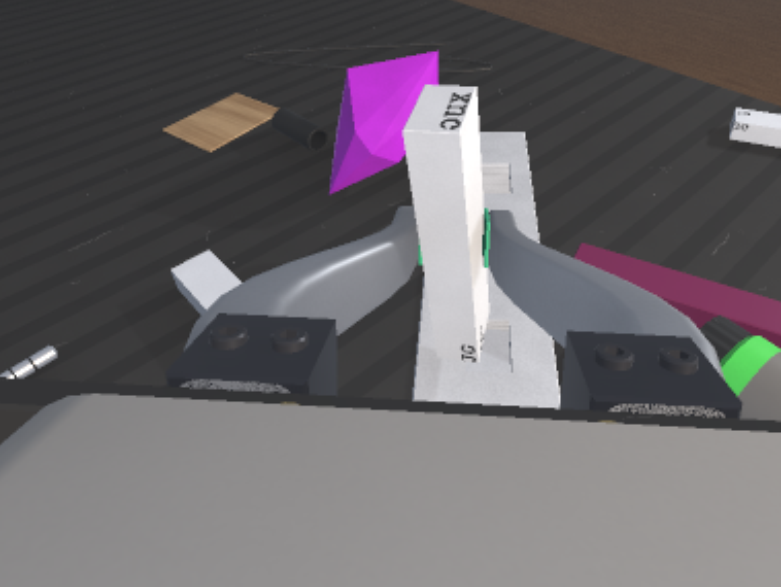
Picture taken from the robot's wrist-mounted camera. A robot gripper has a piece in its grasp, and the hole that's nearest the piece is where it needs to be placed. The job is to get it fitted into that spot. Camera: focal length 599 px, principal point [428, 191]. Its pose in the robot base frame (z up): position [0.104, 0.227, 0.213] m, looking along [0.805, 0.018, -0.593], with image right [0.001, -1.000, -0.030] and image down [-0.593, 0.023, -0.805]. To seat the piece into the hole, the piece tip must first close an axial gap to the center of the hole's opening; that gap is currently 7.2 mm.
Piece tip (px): [464, 333]
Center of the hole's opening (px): [488, 345]
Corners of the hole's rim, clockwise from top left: [466, 319], [509, 320], [512, 373], [466, 371]
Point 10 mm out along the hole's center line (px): [489, 324]
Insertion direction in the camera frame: [0.03, 0.80, 0.59]
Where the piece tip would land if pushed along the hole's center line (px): [463, 348]
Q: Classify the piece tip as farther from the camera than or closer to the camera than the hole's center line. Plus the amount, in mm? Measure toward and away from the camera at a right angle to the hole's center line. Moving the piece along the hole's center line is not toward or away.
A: 1.9 mm closer
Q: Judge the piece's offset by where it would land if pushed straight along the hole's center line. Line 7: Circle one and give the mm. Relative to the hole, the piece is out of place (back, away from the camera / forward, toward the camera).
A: Forward, toward the camera, 1.9 mm
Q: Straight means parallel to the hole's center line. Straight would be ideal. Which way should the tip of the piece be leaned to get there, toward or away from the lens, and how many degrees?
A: Toward the lens, 4°
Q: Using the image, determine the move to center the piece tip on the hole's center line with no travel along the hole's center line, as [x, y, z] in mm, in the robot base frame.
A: [1.2, -8.2, 0.0]
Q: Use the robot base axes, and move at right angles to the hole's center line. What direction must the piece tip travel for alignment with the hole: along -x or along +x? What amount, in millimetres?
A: 1.2 mm +x
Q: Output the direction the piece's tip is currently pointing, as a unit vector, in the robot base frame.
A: [0.06, -0.07, -1.00]
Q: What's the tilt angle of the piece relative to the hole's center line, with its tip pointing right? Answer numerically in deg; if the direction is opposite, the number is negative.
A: 4
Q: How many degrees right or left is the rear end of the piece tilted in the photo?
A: 4° left.
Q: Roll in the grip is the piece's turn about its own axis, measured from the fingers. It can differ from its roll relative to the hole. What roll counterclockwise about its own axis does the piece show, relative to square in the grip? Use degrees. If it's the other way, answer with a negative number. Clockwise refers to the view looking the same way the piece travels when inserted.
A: -11
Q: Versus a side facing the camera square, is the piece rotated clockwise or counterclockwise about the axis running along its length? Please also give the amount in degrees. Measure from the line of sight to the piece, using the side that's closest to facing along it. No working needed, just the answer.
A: 16° clockwise
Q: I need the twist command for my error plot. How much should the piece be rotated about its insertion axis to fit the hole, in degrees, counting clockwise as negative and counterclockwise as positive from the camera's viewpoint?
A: 11°
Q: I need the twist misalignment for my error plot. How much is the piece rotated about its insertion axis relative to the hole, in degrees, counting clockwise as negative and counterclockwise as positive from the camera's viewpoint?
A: -11°
